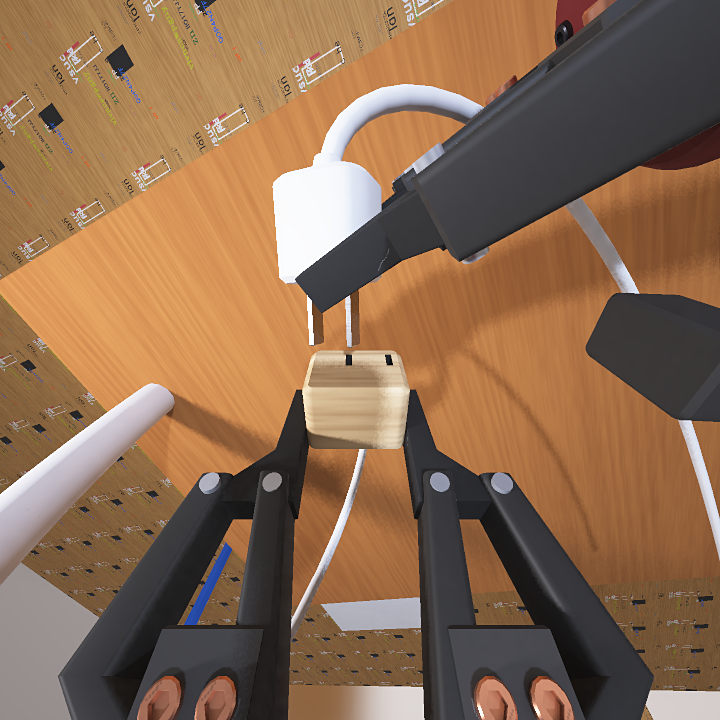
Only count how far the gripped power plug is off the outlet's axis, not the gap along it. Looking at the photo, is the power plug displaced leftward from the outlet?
Yes
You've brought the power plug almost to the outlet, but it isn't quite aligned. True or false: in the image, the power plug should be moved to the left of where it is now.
False
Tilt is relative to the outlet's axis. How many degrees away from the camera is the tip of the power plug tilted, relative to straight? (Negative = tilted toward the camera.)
-18°
